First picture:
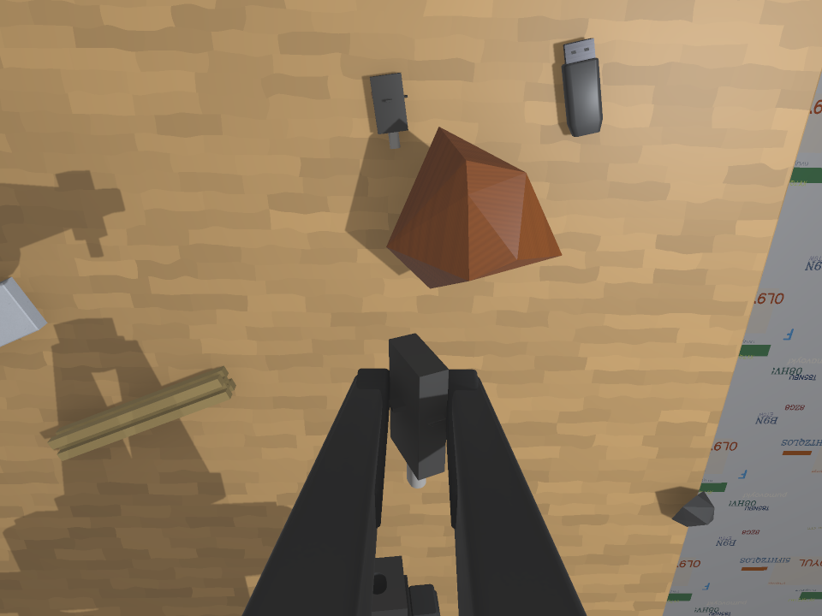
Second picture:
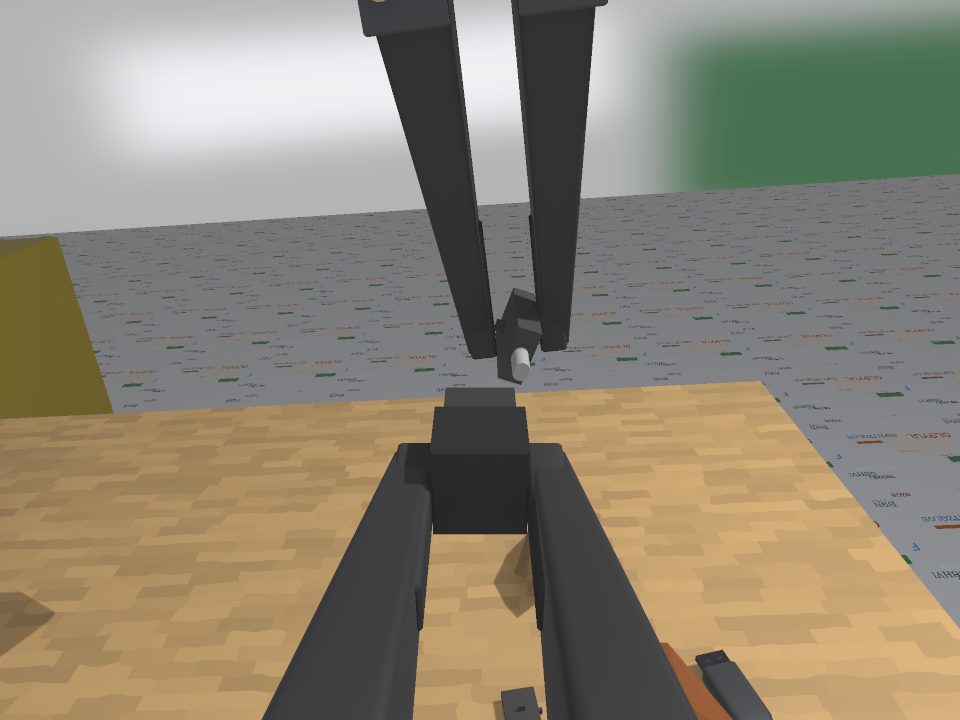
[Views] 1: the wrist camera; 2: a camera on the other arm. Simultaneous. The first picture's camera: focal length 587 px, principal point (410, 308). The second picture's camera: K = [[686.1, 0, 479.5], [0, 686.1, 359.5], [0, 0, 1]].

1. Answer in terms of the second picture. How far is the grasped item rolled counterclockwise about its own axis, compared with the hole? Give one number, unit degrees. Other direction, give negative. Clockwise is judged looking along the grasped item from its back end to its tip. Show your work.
Across its tip, its midline runs from (513, 369) to (528, 374)
Matched to the hole, that would run from (513, 372) to (529, 372)
So it's rolled about 19° counterclockwise
So: +19
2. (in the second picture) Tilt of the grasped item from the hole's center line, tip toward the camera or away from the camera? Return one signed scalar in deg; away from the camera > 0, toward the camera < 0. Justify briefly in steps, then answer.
Tip at (521, 372)
30 mm back along its center line: (515, 321)
If it were straight, that would be at (515, 321)
The difference has a component of 0.0 px away from the camera
At about 3.26 px/mm, that's 0.0 / 3.26 = 0.0 mm
Its back end leans asin(0.0 / 30) = 0° that way
So: 0
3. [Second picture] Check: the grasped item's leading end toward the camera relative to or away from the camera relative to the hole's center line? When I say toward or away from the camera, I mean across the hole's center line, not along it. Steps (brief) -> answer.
The second picture: tip at (521, 372), hole at (479, 419)
The first picture: tip at (416, 480), hole at (377, 583)
Let g be the gap along the axis, d the offset away from the second picture's camera, and s the offset to the right in the second picture
s ≈ 9.7 mm
In the second picture it looks 11.4 mm out along the axis: 0.53 g - 0.84 d + 0.06 s = 11.4
In the first picture it looks 20.9 mm out along the axis: 0.6 g + 0.8 d - 0.04 s = 20.9
Solving: g = 28.6 mm, d = 5.2 mm
So: away
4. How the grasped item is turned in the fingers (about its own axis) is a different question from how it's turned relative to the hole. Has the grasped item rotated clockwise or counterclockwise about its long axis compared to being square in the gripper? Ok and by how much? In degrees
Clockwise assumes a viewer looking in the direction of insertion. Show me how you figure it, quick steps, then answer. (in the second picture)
Across its tip, its midline runs from (513, 369) to (528, 374)
Square in the fingers, that would run from (513, 372) to (529, 371)
So it's rolled about 26° counterclockwise
So: 26 deg counterclockwise
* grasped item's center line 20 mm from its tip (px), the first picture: (416, 412)
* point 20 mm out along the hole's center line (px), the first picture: (375, 526)
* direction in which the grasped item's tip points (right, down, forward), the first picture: [0.00, 0.88, 0.47]
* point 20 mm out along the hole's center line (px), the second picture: (479, 372)
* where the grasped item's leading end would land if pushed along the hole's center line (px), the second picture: (528, 438)
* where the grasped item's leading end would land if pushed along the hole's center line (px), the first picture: (415, 564)
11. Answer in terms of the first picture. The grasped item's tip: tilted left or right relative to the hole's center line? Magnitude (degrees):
0 deg
